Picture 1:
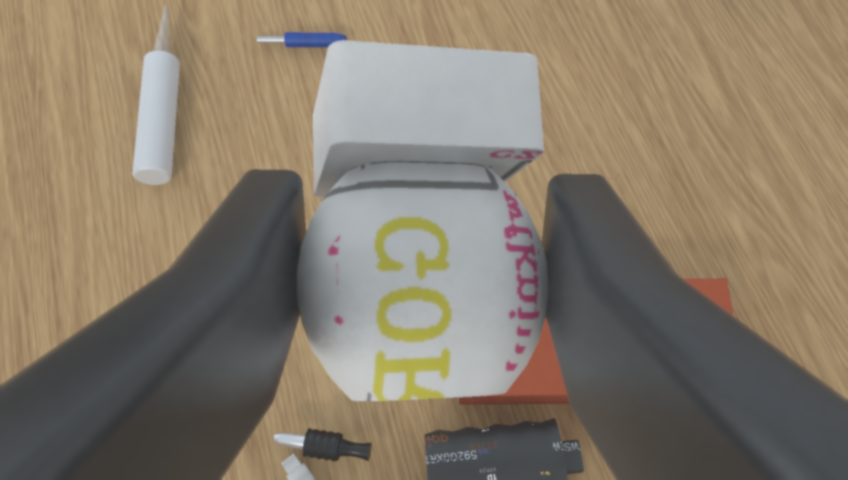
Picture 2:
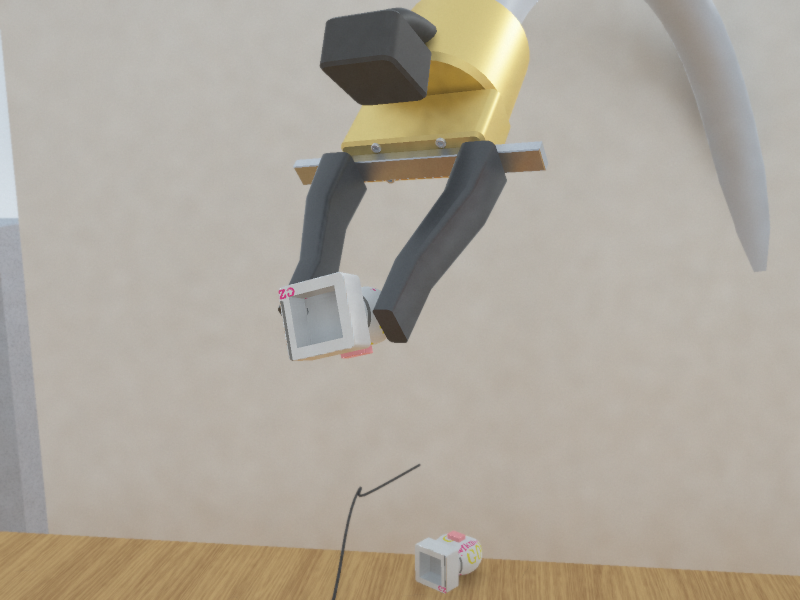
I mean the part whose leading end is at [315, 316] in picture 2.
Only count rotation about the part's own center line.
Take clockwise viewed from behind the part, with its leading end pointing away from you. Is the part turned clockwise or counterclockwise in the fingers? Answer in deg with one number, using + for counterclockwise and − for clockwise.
-13

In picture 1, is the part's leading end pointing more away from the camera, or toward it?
away

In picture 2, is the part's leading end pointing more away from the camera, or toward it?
toward

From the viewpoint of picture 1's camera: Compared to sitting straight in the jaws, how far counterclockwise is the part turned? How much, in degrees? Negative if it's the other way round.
-13
